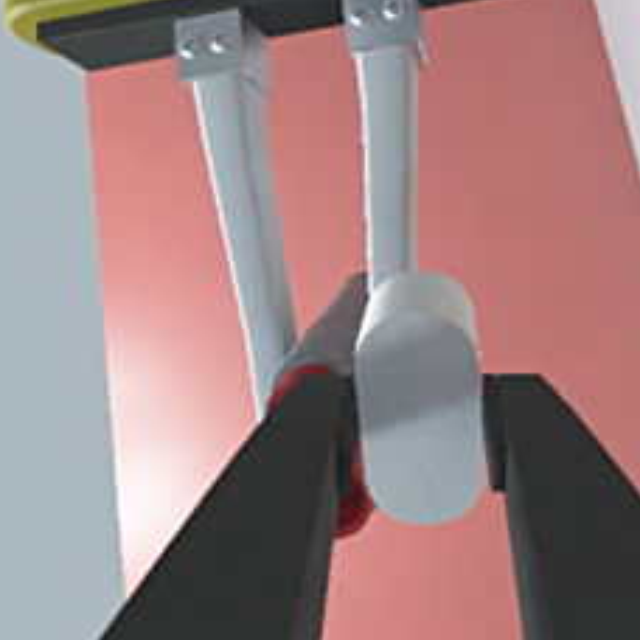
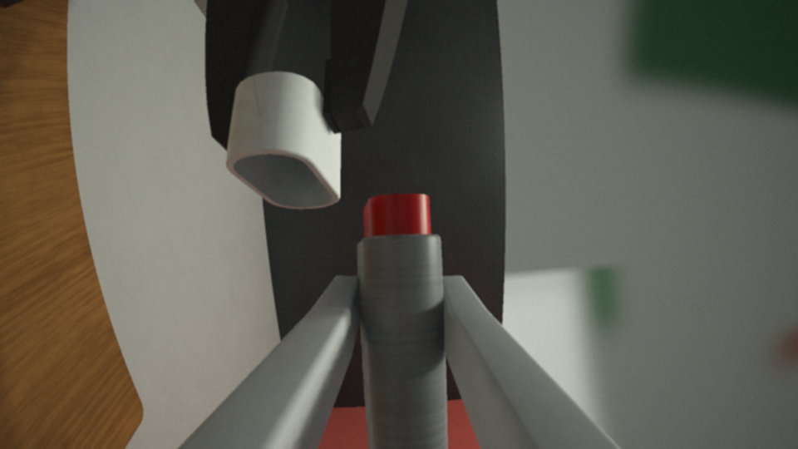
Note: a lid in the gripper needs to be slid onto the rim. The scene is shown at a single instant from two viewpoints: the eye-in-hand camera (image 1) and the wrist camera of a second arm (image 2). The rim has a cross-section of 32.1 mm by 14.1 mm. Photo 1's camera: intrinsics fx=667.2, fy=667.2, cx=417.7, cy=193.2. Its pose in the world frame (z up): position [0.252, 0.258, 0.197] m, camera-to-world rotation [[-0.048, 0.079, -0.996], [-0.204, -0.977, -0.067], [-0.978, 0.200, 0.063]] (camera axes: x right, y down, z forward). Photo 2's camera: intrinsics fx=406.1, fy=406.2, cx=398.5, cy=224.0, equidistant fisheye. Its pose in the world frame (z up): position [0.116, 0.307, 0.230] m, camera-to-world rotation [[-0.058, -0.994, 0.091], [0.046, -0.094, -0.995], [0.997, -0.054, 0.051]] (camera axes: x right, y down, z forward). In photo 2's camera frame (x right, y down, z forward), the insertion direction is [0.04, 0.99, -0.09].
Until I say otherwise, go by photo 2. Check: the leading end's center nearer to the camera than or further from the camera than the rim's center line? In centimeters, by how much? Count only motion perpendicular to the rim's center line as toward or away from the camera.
nearer, 1.33 cm

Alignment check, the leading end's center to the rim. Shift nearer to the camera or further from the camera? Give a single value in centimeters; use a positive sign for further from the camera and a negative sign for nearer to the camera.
1.33

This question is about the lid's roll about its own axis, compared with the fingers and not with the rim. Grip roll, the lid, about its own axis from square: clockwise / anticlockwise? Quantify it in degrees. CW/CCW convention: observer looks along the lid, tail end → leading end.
anticlockwise, 3°

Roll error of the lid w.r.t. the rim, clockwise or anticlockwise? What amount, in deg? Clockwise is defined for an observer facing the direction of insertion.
clockwise, 15°

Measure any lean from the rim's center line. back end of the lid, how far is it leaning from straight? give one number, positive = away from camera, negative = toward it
+9°

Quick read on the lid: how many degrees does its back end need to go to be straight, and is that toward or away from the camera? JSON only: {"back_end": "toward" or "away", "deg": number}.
{"back_end": "toward", "deg": 9}

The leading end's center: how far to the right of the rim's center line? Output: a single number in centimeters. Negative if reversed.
-2.53

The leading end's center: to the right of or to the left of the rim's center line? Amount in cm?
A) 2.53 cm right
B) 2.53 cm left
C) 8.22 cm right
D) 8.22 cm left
B

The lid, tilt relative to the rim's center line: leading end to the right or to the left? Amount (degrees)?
left, 1°

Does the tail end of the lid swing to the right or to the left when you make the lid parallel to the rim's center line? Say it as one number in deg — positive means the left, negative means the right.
1
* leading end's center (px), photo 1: (424, 366)
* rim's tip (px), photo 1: (317, 460)
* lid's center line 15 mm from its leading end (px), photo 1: (421, 413)
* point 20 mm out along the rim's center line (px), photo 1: (291, 520)
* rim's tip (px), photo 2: (393, 204)
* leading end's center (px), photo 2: (287, 185)
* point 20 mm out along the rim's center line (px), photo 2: (390, 130)
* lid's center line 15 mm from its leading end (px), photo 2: (291, 126)
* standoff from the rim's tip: 0.31 cm
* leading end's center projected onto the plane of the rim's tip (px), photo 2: (287, 199)
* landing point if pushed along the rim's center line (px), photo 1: (425, 360)
